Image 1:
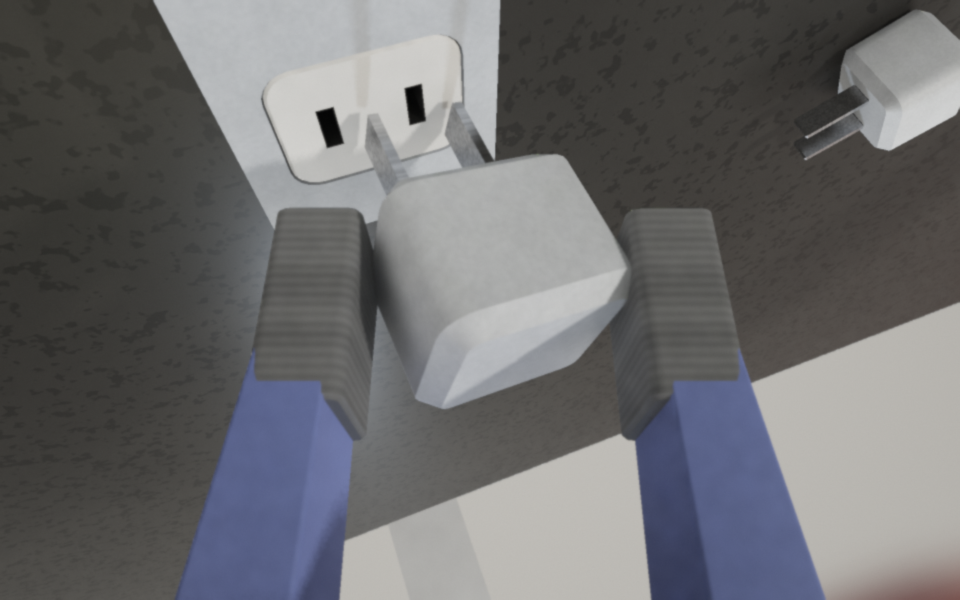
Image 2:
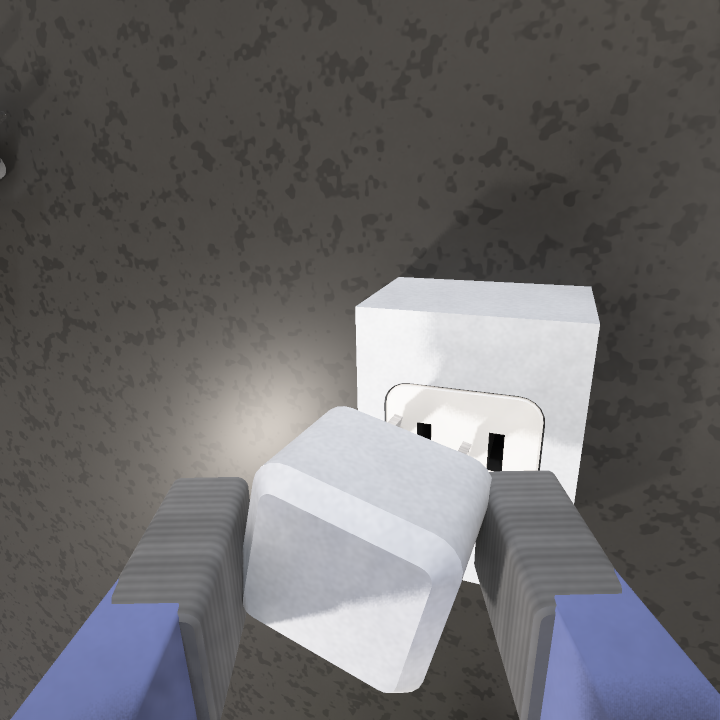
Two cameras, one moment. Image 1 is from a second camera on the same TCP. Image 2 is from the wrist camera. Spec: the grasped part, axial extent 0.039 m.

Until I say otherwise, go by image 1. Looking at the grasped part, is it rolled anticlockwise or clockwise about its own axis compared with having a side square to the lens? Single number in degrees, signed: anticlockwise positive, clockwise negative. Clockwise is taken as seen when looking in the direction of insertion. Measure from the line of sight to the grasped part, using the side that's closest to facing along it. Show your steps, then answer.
Across its tip, its midline runs from [365, 129] to [456, 115]
Square to the camera, that would run from [368, 144] to [455, 99]
So it's rolled about 27° clockwise
So: -27
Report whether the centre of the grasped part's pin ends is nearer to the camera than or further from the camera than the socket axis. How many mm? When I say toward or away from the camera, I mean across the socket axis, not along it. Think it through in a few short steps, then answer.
Image 1: tip at [411, 122], socket at [373, 116]
Image 2: tip at [428, 442], socket at [458, 447]
Let g be the gap along the axis, d the offset away from image 1's camera, and s the offset to the right in image 1
s ≈ 4.9 mm
In image 1 it looks 2.6 mm out along the axis: 0.72 g + 0.7 d - 0.03 s = 2.6
In image 2 it looks 1.2 mm out along the axis: 0.51 g - 0.79 d + 0.35 s = 1.2
Solving: g = 2.0 mm, d = 1.9 mm
So: 1.9 mm further
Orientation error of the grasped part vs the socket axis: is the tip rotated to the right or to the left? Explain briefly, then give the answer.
Tip at [411, 122]
30 mm back along its center line: [498, 292]
If it were straight, that would be at [484, 293]
The difference has a component of 13.2 px to the right
At about 7.98 px/mm, that's 13.2 / 7.98 = 1.7 mm
Its rear end leans asin(1.7 / 30) = 3° that way, so its tip points to the left
So: left
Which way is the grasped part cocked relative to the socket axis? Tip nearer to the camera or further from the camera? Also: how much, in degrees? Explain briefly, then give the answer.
Tip at [411, 122]
30 mm back along its center line: [498, 292]
If it were straight, that would be at [484, 293]
The difference has a component of 4.6 px further from the camera
At about 3.47 px/mm, that's 4.6 / 3.47 = 1.3 mm
Its rear end leans asin(1.3 / 30) = 2° that way, so its tip points nearer to the camera
So: 2° nearer
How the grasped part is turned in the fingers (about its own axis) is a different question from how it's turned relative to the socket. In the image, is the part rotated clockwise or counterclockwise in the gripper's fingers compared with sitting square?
clockwise
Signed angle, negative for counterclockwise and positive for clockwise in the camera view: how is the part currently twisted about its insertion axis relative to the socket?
13°
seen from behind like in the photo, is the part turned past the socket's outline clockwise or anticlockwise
clockwise
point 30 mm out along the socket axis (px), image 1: [440, 288]
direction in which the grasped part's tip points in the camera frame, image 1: [-0.40, -0.83, 0.39]
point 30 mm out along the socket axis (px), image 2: [417, 560]
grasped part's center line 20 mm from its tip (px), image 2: [388, 502]
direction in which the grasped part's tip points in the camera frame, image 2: [0.40, -0.29, 0.87]
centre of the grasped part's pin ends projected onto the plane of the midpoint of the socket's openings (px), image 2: [430, 437]
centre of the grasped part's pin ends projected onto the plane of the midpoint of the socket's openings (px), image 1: [407, 112]
